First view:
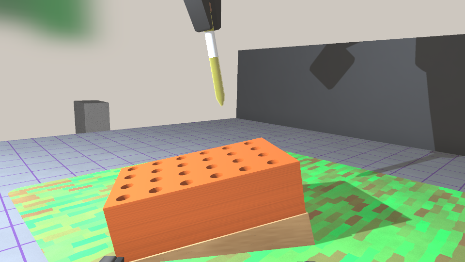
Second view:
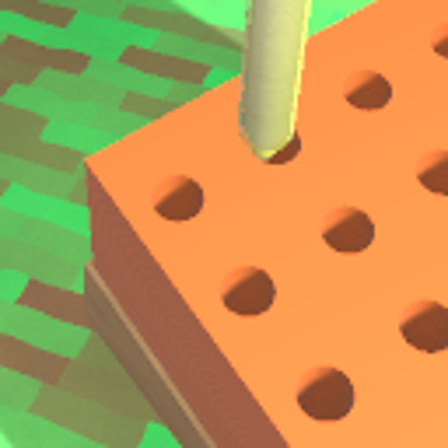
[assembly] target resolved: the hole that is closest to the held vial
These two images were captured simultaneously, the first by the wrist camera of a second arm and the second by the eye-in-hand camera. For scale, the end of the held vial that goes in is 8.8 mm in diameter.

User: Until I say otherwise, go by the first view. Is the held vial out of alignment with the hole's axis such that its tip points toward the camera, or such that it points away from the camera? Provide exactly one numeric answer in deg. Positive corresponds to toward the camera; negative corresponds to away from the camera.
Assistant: 0.0
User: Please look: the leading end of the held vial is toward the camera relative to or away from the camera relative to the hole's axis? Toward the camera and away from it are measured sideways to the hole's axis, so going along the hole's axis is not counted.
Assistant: Toward
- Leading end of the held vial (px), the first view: (222, 106)
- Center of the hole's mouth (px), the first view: (227, 147)
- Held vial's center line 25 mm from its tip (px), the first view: (217, 80)
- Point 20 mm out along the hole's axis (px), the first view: (223, 128)
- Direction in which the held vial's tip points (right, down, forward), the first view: [0.16, 0.96, 0.21]
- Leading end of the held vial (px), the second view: (262, 154)
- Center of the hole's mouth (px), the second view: (247, 290)
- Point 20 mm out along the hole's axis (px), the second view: (253, 236)
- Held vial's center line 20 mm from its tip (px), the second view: (270, 81)
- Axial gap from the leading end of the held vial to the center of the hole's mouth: 42.6 mm
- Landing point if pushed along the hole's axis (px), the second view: (249, 278)
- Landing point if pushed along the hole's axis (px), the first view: (229, 147)
